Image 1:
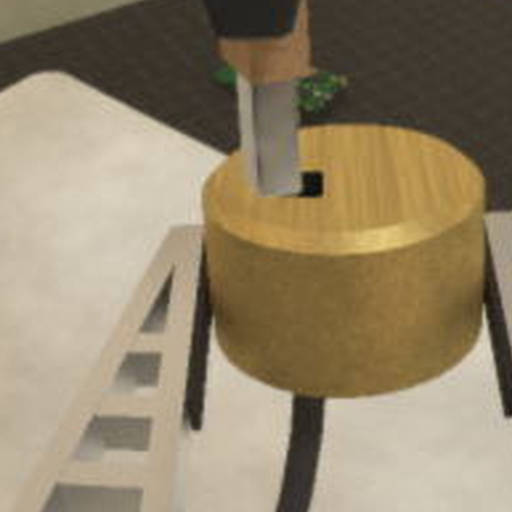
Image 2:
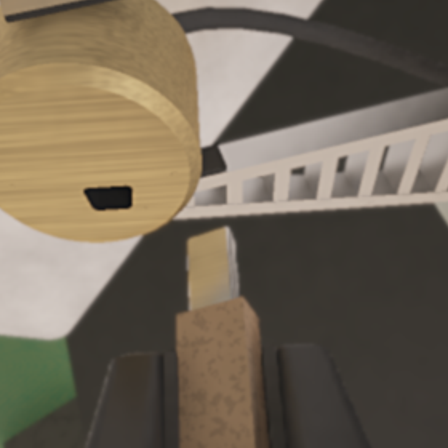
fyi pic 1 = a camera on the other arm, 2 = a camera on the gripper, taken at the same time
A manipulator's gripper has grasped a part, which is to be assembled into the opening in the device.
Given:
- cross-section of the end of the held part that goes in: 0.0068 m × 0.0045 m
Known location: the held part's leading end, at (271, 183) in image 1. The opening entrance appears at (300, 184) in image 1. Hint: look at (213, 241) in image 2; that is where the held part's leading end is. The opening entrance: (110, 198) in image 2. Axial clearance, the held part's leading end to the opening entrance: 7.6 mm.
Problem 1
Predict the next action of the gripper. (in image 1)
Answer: Roll the part 21.7 deg clockwise, as seen from its back end. Move the part 3 mm to the right and 15 mm further from the camera. Then slide it straight in.
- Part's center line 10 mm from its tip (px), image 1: (266, 94)
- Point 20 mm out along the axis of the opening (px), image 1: (292, 25)
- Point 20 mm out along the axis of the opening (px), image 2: (103, 309)
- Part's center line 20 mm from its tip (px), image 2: (220, 360)
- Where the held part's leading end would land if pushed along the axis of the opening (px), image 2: (210, 203)
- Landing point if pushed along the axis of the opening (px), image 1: (276, 246)
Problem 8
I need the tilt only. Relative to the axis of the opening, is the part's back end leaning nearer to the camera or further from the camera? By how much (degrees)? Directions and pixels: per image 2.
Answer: 0.0 deg
